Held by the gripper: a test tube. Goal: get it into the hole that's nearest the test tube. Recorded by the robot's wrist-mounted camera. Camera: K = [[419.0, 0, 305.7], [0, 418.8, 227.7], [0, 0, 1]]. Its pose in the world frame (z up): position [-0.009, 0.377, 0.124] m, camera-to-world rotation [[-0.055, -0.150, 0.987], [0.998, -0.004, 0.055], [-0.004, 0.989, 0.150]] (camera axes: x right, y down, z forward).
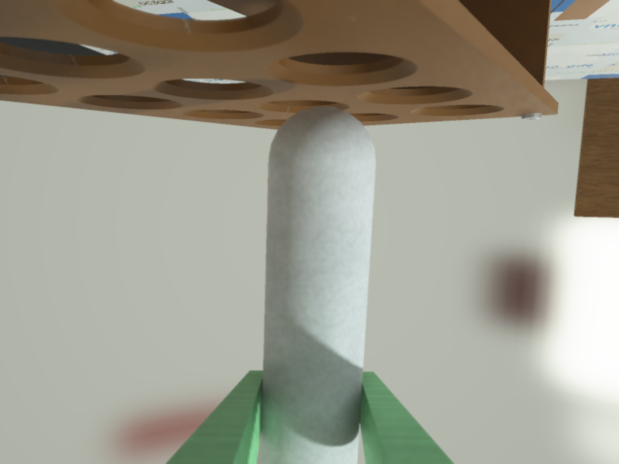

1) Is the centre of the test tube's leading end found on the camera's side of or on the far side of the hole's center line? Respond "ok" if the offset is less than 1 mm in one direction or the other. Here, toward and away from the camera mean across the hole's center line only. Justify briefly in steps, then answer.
Tip at (324, 107), hole at (340, 72)
Gap along the axis ≈ 4.7 mm
Pushed straight in, it lands at (324, 77)
Its miss has a component of 4.9 px away from the camera
Scale that way ≈ 1.38 px/mm
Offset = 4.9 / 1.38 = 3.6 mm
Answer: Far side
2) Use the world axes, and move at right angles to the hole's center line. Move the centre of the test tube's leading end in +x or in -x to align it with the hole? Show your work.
Move right ≈ 2.4 mm, along [-0.11, 0.99, 0.00]
Move away from the camera ≈ -3.5 mm, along [0.99, 0.11, 0.00]
x: 2.4 × -0.11 + -3.5 × 0.99 = -3.7 mm
Answer: -x
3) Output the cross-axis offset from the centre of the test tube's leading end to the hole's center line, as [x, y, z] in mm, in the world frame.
[-3.8, 2.0, 0.0]
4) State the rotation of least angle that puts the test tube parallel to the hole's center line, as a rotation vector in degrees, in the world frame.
[-2, 0, 0]
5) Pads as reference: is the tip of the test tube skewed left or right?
Right
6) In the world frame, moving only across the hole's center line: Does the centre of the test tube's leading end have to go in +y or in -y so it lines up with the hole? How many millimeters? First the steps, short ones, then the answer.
Move right ≈ 2.4 mm, along [-0.11, 0.99, 0.00]
Move away from the camera ≈ -3.5 mm, along [0.99, 0.11, 0.00]
y: 2.4 × 0.99 + -3.5 × 0.11 = 2.0 mm
Answer: +y, 2.0 mm
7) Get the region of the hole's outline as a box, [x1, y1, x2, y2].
[278, 56, 403, 83]
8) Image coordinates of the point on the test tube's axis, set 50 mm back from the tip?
(311, 397)
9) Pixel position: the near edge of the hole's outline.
(341, 56)
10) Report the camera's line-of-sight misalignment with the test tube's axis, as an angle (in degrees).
82 degrees
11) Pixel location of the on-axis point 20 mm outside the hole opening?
(338, 205)
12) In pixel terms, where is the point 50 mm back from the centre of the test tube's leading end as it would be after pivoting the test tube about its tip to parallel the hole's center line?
(321, 397)
